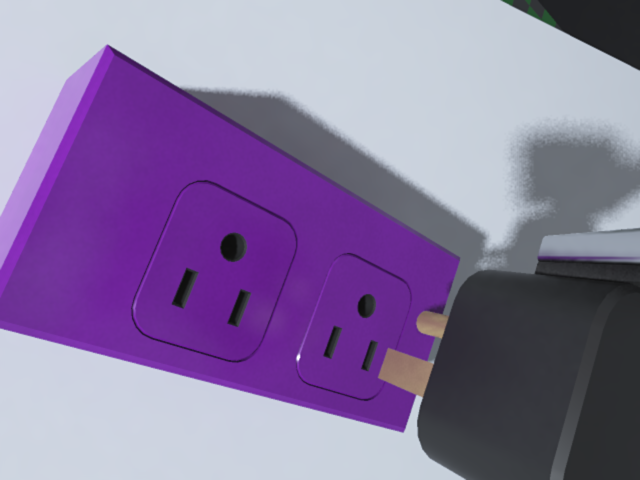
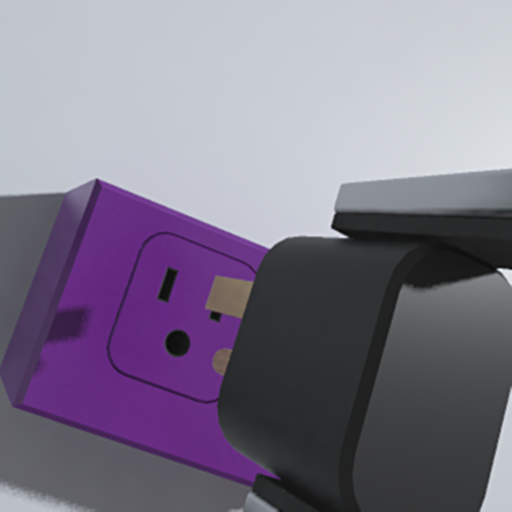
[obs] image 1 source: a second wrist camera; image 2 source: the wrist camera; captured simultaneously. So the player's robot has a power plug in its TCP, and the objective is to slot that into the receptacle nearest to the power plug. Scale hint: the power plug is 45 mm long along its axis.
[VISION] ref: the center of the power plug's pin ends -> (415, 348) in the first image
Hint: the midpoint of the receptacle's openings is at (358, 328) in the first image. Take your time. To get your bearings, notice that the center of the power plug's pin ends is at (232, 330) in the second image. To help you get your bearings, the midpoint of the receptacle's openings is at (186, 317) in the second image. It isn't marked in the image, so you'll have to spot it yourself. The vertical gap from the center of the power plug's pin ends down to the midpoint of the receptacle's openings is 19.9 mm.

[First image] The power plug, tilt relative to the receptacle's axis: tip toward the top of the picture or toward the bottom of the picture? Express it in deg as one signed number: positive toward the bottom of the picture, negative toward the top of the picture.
0
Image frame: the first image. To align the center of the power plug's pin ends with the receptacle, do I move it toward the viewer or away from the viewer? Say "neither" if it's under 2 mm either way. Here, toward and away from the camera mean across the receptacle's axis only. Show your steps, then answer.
The first image: tip at (415, 348), receptacle at (358, 328)
The second image: tip at (232, 330), receptacle at (186, 317)
Let g be the gap along the axis, d the offset away from the first image's camera, and s the offset downward in the first image
s ≈ 0.2 mm
In the first image it looks 12.5 mm out along the axis: 0.67 g + 0.74 d = 12.5
In the second image it looks 8.7 mm out along the axis: 0.38 g - 0.93 d + 0.02 s = 8.7
Solving: g = 20.0 mm, d = -1.2 mm
=> neither
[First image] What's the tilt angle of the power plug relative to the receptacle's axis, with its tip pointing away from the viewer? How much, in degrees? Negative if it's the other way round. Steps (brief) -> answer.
Tip at (415, 348)
30 mm back along its center line: (534, 386)
If it were straight, that would be at (547, 391)
The difference has a component of 12.3 px toward the viewer
At about 3.3 px/mm, that's 12.3 / 3.3 = 3.7 mm
Its tail end leans asin(3.7 / 30) = 7° that way, so its tip points away from the viewer
=> 7
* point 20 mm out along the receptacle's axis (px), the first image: (419, 348)
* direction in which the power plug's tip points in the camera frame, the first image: [-0.49, -0.03, 0.87]
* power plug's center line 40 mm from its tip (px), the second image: (408, 385)
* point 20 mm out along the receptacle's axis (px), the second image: (226, 329)
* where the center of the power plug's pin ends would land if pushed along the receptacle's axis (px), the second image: (191, 318)
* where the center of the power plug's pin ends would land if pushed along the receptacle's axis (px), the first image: (354, 328)
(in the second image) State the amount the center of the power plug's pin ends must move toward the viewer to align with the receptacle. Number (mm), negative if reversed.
1.2
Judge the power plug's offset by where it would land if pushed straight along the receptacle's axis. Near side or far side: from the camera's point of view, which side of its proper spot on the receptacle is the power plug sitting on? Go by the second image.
Far side
